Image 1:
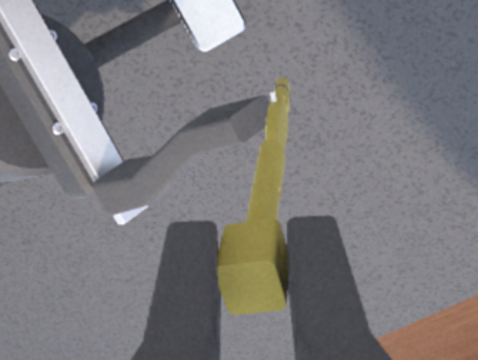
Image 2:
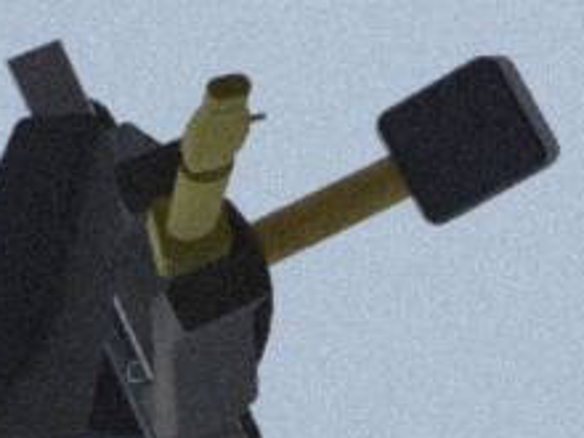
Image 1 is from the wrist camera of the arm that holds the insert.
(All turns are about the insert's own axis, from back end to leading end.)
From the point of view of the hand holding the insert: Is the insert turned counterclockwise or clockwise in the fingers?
Counterclockwise
